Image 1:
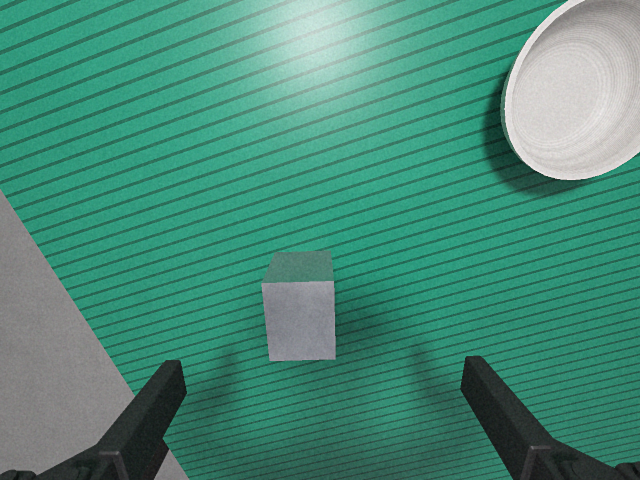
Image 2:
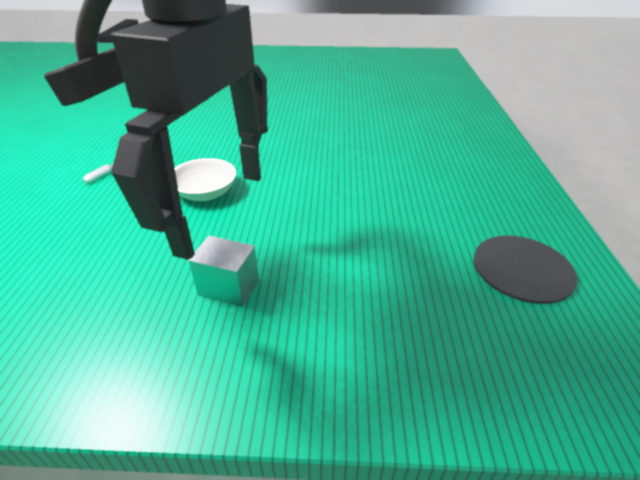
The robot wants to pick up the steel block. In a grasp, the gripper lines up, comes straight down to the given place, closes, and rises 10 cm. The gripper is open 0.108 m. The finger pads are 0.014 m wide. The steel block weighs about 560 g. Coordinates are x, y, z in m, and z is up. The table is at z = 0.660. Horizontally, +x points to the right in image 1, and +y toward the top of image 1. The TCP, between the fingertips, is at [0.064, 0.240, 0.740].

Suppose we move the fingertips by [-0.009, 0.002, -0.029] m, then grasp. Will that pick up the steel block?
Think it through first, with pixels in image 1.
Open fingertips: [191, 327] and [414, 323]
Their height above the table: 0.050 m
Way in: clear.
Between the pads: nothing. They close 0.007 m short of it.
Answer: No.

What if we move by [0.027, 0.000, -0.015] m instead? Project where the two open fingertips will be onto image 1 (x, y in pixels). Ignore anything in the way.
[260, 351] and [507, 347]

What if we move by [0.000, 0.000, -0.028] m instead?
[210, 332] and [434, 329]
